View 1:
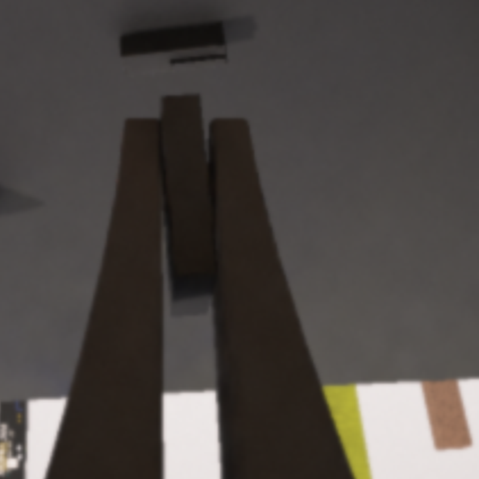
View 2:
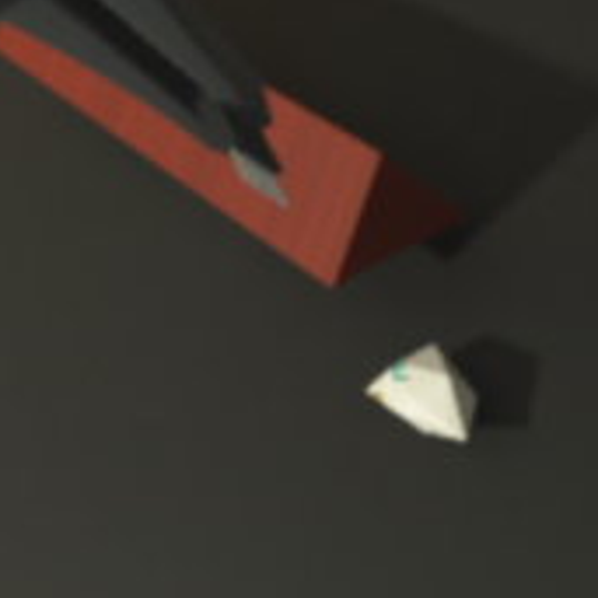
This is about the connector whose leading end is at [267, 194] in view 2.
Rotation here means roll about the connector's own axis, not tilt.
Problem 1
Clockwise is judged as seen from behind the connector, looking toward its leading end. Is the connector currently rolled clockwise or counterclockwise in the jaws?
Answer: counterclockwise

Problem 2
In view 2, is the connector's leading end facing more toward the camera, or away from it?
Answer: toward
